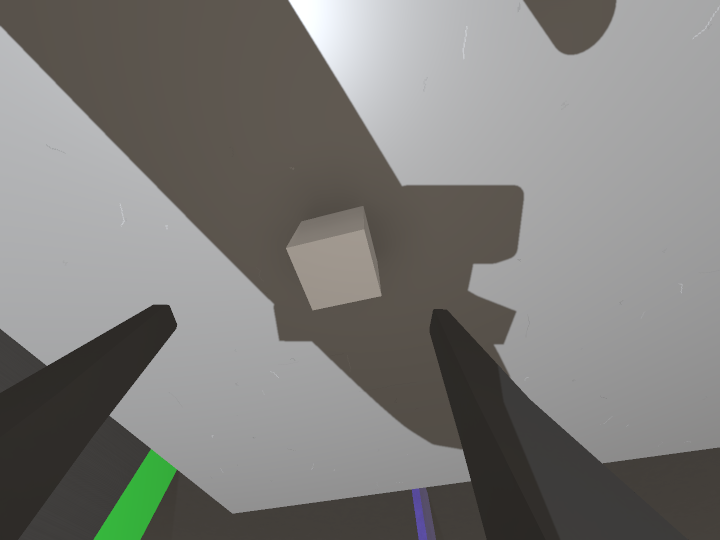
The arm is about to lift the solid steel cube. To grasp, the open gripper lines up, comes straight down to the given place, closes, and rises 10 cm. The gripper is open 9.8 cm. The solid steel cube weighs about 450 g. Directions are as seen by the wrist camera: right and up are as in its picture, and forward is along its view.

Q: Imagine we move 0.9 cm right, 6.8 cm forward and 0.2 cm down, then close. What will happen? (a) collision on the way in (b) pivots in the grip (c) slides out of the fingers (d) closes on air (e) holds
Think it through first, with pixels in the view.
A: Open fingertips: [262, 300] and [416, 302]
Their height above the table: 1.7 cm
Way in: clear.
Between the pads: nothing. They close 0.4 cm to the side of it.
Answer: d
